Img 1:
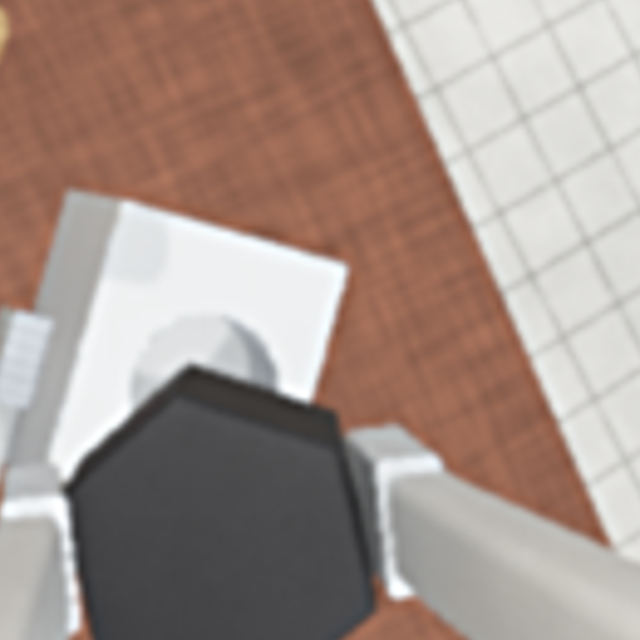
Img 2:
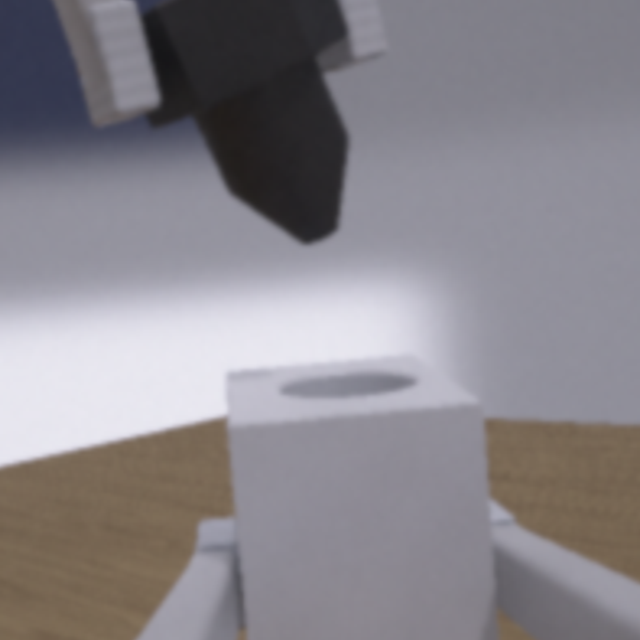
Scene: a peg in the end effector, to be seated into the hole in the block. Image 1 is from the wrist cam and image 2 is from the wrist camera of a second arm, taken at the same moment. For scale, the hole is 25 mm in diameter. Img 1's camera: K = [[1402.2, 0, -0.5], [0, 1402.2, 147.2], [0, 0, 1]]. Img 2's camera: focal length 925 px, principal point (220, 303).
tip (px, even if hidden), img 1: (238, 443)
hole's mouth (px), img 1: (206, 391)
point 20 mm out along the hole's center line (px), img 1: (247, 416)
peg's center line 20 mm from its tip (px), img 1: (228, 485)
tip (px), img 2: (320, 236)
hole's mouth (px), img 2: (347, 383)
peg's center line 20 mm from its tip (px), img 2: (273, 131)
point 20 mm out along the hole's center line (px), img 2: (338, 273)
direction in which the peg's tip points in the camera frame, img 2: [0.43, 0.87, 0.24]
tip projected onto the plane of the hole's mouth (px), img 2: (333, 387)
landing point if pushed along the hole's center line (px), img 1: (184, 406)
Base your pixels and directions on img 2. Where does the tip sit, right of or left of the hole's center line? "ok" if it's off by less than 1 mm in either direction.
left
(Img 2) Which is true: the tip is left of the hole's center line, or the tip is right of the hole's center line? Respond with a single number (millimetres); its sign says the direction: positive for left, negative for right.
2.5
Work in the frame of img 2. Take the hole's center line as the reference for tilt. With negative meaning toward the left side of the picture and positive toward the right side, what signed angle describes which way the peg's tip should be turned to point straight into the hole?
-19°
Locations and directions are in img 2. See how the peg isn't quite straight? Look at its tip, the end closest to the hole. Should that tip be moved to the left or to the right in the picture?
Left
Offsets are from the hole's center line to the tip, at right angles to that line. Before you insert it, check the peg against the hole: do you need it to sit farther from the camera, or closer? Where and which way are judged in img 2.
Farther
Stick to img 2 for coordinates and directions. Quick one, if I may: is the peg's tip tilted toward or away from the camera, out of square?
Away
